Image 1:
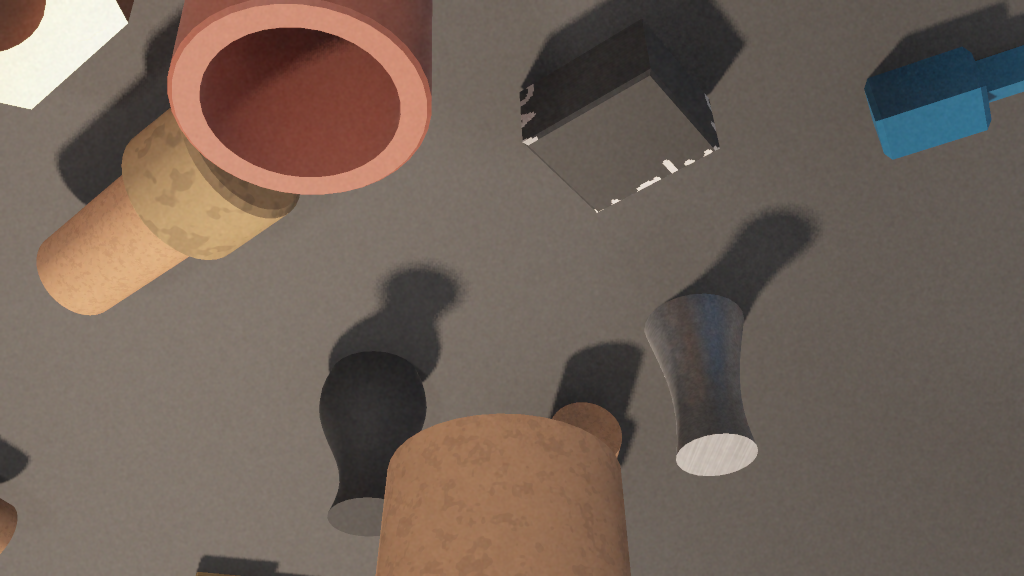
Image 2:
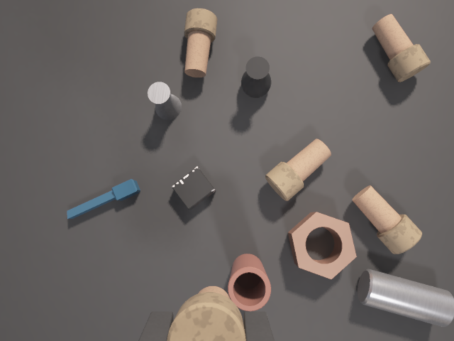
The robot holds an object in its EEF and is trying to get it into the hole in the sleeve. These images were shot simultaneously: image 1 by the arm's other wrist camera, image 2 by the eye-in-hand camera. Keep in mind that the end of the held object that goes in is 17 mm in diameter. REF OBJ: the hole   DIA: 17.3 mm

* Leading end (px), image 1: (504, 478)
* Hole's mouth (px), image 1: (301, 107)
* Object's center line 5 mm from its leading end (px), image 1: (503, 545)
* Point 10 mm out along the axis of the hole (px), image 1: (292, 189)
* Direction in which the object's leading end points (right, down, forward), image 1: [0.00, -0.77, 0.64]
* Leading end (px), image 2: (212, 305)
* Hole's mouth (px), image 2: (249, 289)
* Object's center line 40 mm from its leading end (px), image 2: (207, 338)
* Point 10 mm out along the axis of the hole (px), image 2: (249, 293)
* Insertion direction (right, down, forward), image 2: [0.04, 0.13, 0.99]
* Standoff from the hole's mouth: 37 mm
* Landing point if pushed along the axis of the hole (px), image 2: (218, 287)
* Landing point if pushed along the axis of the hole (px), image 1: (489, 107)
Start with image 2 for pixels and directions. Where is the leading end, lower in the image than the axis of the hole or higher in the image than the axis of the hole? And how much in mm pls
0 mm
